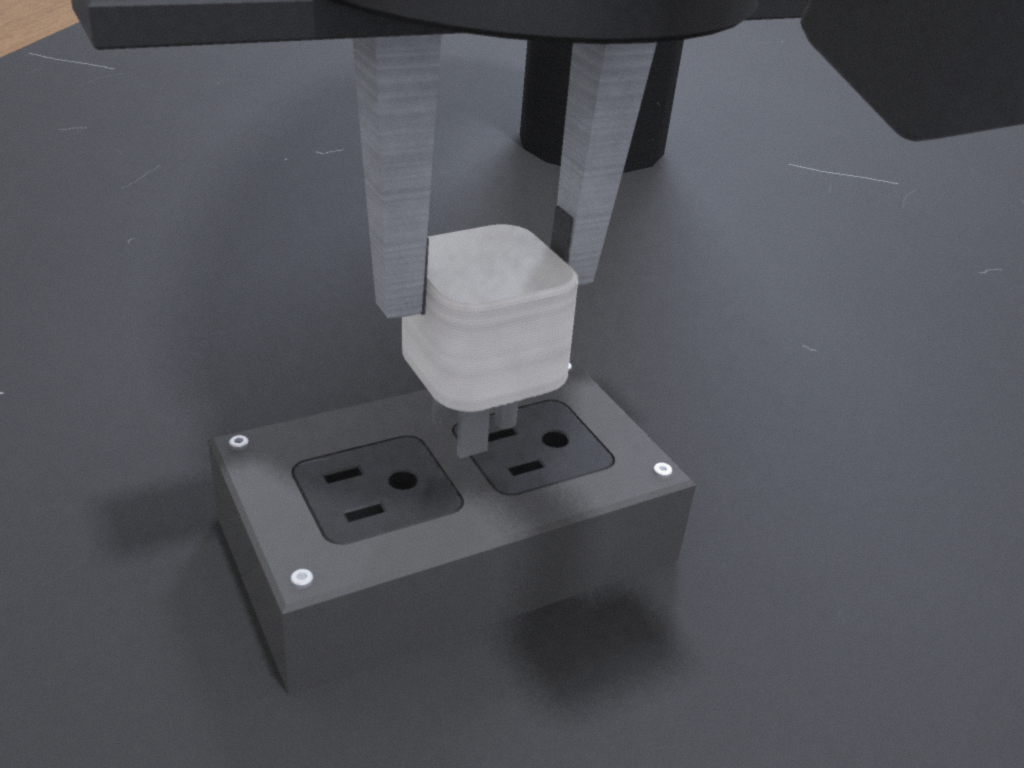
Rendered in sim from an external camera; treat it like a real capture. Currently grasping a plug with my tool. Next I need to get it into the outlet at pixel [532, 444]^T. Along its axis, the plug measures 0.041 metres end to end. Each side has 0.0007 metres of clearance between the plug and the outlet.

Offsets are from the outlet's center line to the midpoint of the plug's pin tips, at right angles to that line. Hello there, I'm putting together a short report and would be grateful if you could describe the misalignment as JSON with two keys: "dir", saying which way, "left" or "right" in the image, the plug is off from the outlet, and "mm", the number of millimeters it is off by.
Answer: {"dir": "left", "mm": 12}

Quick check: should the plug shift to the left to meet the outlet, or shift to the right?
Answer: It should shift to the right.

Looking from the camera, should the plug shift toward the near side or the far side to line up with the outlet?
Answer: Far side
